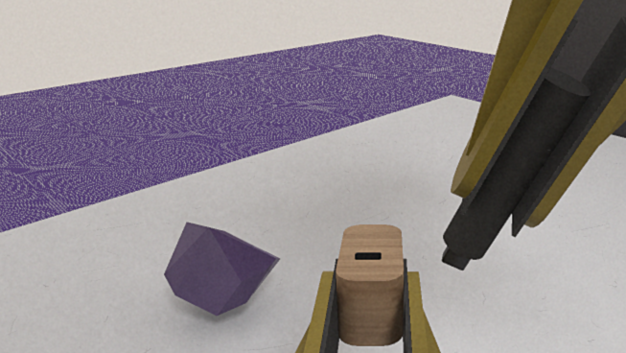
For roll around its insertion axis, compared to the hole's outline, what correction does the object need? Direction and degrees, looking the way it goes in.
Counterclockwise 10°

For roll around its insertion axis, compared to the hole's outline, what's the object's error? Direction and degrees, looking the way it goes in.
Clockwise 10°

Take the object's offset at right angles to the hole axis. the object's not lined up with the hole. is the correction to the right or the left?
to the left

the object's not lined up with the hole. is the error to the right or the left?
to the right

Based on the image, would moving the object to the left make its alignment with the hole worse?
No

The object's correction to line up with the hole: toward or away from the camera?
Away

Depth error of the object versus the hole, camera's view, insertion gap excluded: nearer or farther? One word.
nearer

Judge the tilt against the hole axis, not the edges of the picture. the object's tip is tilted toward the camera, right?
no

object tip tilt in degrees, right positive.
-21

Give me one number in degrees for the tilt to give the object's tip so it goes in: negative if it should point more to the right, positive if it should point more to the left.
-21°
